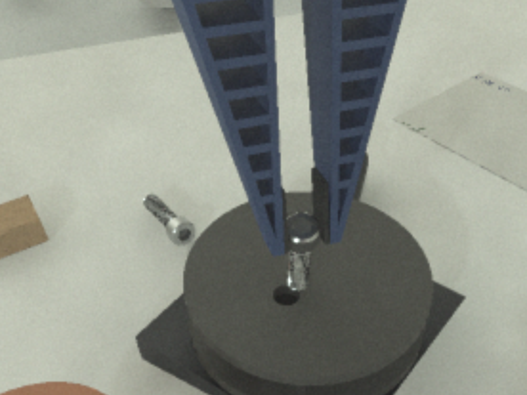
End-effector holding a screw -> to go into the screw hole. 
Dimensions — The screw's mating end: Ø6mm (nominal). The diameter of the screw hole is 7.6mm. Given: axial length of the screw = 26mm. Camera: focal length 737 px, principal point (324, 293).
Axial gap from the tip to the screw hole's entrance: 1 mm
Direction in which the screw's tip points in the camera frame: [-0.08, 0.52, 0.85]
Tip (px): (297, 282)
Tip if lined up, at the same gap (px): (286, 292)
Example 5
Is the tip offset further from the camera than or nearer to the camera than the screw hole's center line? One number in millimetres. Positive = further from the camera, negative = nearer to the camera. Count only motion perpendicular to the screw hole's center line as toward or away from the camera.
4
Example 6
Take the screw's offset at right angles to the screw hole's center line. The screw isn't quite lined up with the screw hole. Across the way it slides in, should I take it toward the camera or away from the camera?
toward
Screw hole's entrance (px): (286, 295)
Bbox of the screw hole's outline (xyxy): [272, 284, 300, 305]
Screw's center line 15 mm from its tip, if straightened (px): (298, 243)
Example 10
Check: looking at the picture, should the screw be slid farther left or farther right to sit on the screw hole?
Farther left
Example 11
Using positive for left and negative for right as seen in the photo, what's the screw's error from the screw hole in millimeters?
-3 mm
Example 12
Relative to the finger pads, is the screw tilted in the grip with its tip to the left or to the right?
Right
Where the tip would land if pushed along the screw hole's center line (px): (297, 284)
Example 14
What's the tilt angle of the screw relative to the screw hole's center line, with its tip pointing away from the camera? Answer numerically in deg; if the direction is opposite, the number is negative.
10
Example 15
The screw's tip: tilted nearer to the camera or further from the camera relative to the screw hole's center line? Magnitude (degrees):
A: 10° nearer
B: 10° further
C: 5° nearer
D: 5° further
B
